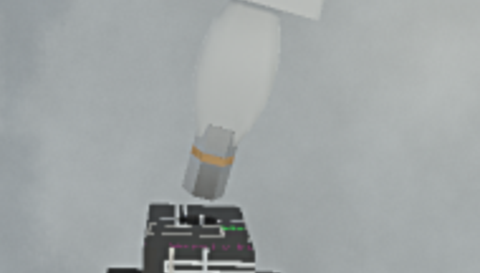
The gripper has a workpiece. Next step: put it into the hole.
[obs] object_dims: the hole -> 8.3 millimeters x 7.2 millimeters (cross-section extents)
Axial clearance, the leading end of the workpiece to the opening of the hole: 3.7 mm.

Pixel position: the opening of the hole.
(198, 219)
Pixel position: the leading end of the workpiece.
(202, 192)
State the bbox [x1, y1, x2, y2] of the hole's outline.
[176, 214, 219, 225]
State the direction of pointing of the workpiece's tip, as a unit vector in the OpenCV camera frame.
[-0.28, 0.92, 0.26]
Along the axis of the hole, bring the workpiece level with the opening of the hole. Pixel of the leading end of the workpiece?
(201, 211)
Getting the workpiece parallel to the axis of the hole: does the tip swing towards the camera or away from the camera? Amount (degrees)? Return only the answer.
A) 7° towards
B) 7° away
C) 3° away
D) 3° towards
A
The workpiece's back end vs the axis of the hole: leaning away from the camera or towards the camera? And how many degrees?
Towards, 7°
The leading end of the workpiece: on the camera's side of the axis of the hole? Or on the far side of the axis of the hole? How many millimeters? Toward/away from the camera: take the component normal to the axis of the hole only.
Far side, 6 mm
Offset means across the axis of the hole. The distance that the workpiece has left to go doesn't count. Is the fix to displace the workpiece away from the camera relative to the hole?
No
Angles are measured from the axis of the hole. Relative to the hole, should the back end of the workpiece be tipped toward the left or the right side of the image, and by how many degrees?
Toward the left side, 12 degrees
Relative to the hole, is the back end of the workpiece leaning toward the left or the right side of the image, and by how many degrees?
Toward the right side, 12 degrees
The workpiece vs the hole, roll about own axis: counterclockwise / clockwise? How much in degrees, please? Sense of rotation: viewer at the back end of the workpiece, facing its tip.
Unclear from this view: somewhere between 20° clockwise and 8° counterclockwise. I'd look again from closer, or from another side.
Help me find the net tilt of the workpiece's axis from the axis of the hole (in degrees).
13°
